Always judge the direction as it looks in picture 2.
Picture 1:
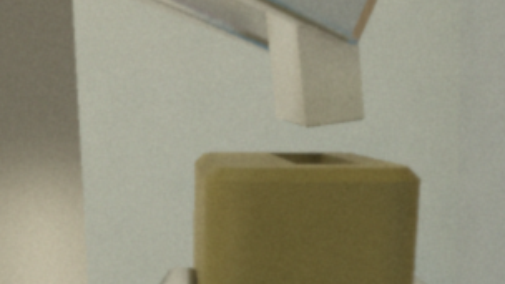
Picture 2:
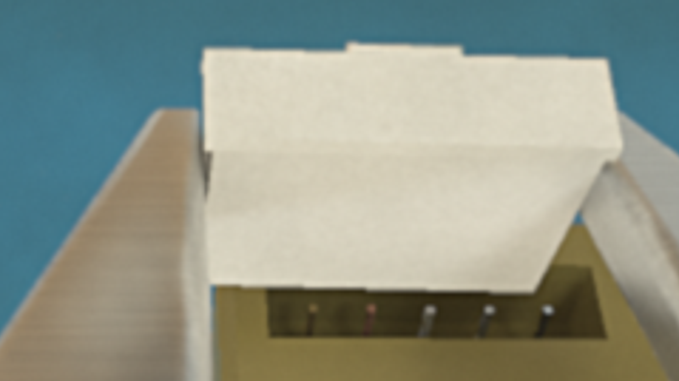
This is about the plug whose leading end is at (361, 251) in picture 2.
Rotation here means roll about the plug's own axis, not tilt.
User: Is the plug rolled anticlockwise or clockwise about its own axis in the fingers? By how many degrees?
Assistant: 0.4° clockwise
